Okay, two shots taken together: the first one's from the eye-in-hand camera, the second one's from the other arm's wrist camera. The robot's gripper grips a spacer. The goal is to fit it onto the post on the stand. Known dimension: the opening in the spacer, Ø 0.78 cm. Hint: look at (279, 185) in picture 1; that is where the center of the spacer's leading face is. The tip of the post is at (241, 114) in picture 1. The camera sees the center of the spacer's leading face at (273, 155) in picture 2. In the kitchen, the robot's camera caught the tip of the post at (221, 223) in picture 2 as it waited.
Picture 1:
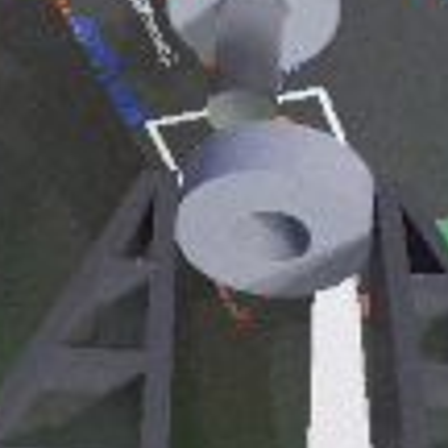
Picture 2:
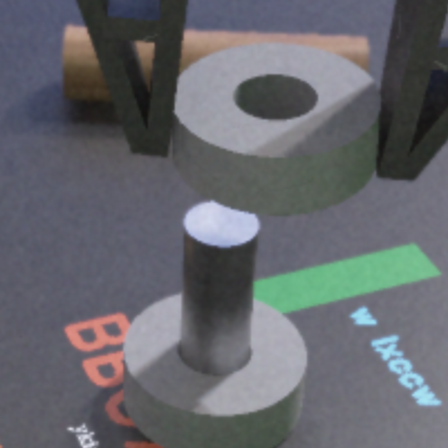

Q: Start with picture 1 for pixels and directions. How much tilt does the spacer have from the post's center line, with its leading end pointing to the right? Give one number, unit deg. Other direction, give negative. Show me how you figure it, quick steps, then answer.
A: Leading end at (279, 185)
10 mm back along its center line: (268, 263)
If it were straight, that would be at (272, 263)
The difference has a component of 4.2 px to the left
At about 10.46 px/mm, that's 4.2 / 10.46 = 0.4 mm
Its tail end leans asin(0.4 / 10) = 2° that way, so its leading end points to the right
=> +2

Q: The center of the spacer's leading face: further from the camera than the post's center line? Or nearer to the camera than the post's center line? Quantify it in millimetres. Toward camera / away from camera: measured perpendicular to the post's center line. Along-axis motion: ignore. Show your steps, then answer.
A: Picture 1: leading end at (279, 185), post at (241, 114)
Picture 2: leading end at (273, 155), post at (221, 223)
Let g be the gap along the axis, d the offset away from picture 1's camera, and s the offset to the right in picture 1
s ≈ 4.5 mm
In picture 1 it looks 6.7 mm out along the axis: 0.71 g + 0.7 d - 0.01 s = 6.7
In picture 2 it looks 6.7 mm out along the axis: 0.8 g - 0.6 d + 0.04 s = 6.7
Solving: g = 8.7 mm, d = 0.8 mm
=> 0.8 mm further

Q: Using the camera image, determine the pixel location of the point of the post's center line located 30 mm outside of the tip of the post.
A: (215, 349)

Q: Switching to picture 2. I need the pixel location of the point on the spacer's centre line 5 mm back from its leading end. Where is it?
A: (274, 111)

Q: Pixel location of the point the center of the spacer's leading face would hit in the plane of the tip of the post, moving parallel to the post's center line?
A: (267, 229)

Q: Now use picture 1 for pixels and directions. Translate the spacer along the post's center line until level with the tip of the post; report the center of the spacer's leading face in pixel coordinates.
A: (284, 123)
